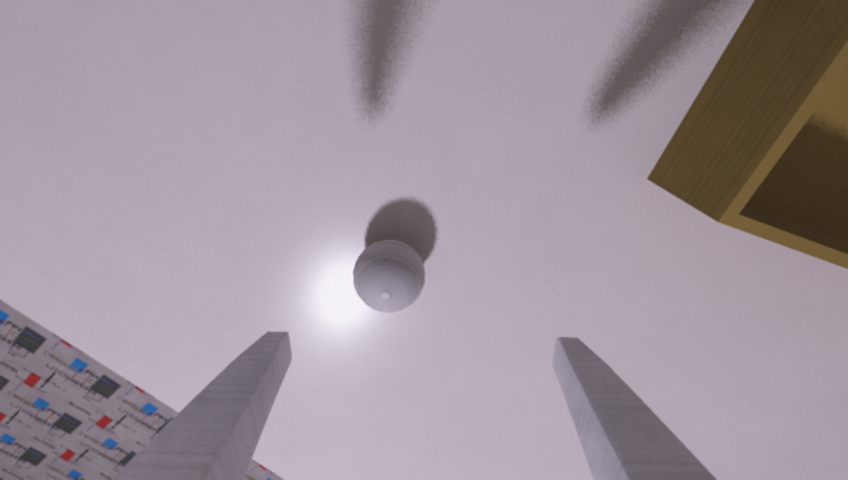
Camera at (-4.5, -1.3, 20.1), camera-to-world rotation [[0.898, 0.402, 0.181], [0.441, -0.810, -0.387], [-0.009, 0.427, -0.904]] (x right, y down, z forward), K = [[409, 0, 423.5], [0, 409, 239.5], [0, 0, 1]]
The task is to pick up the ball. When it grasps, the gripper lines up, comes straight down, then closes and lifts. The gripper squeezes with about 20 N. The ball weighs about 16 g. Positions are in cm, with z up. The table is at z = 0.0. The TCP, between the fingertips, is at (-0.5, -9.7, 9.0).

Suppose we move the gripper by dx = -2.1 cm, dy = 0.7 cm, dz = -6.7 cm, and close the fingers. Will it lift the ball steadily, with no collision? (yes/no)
no

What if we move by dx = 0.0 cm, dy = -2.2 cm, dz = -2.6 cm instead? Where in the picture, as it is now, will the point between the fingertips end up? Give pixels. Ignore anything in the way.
(399, 343)

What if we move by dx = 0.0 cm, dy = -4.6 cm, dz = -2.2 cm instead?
(376, 388)
